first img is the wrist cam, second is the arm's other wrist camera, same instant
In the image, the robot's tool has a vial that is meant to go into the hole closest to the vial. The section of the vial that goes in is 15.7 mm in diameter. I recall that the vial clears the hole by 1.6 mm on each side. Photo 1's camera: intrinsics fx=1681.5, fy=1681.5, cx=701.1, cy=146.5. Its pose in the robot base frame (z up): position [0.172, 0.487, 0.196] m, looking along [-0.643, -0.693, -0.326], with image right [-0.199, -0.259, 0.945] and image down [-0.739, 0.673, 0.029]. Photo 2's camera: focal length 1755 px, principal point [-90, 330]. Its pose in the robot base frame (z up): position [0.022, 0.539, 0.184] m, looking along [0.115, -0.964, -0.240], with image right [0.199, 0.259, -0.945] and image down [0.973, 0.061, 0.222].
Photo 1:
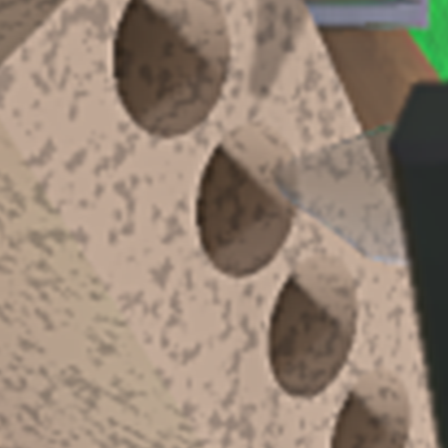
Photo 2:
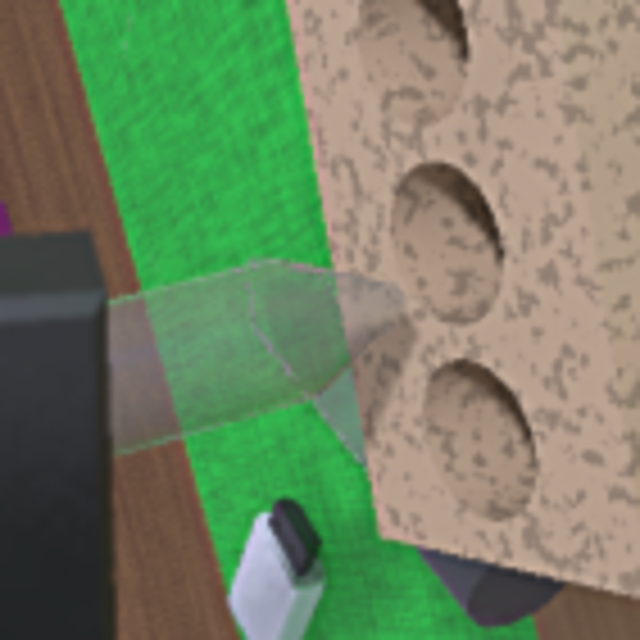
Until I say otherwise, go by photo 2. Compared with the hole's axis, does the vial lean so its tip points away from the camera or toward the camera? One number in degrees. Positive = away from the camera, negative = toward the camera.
0.0
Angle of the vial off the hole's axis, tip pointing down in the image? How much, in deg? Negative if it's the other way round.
0.0
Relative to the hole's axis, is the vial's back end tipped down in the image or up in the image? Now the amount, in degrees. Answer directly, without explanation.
0.0 degrees
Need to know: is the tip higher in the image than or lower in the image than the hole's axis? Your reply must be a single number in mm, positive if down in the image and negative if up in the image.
4.8
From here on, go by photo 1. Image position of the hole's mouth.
[249, 200]
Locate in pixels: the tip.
[287, 178]
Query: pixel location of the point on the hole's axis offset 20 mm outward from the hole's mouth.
[387, 220]
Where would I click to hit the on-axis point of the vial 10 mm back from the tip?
[357, 188]
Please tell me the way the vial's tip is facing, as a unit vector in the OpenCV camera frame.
[-0.91, -0.10, 0.40]
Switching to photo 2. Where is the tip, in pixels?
[395, 301]
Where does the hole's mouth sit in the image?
[444, 243]
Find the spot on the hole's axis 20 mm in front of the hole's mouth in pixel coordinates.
[295, 282]
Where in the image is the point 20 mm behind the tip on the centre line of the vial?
[242, 342]
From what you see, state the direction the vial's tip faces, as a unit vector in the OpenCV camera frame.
[0.91, -0.23, 0.35]
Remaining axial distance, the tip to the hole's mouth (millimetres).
7.8 mm
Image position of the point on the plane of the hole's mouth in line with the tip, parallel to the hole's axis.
[451, 285]
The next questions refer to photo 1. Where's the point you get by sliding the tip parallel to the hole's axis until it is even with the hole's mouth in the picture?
[234, 171]
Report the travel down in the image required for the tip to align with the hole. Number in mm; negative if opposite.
3.2
